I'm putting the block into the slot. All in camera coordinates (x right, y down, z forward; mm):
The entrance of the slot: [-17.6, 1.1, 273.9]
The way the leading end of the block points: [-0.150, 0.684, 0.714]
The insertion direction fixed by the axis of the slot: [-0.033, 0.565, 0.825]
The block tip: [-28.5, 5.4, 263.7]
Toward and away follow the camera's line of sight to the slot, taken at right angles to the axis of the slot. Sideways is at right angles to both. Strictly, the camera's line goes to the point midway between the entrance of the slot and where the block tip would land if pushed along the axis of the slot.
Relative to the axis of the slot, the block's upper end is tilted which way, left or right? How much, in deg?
8° right
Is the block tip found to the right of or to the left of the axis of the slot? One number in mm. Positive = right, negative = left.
-12
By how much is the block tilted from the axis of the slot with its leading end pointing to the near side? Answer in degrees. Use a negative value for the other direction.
9
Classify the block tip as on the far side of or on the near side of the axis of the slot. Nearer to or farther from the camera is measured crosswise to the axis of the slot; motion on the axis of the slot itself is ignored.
Near side
